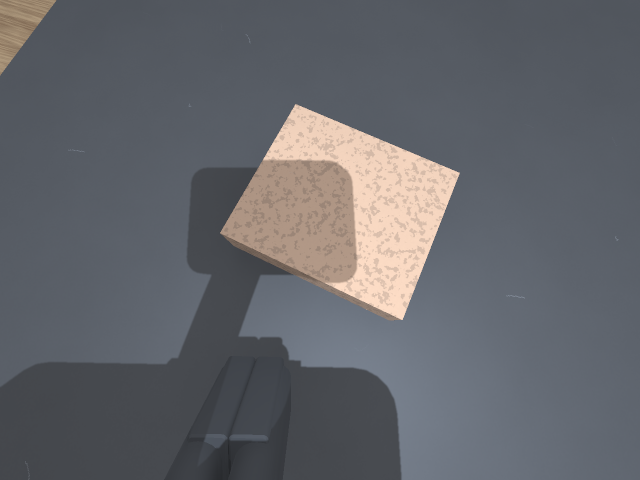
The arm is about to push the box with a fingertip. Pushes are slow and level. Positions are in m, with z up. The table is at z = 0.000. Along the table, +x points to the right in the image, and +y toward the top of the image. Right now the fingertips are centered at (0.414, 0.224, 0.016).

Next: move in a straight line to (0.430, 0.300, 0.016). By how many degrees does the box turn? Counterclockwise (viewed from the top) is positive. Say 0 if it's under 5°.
-28

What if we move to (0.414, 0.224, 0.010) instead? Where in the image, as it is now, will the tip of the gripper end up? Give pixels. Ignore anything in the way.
(259, 386)
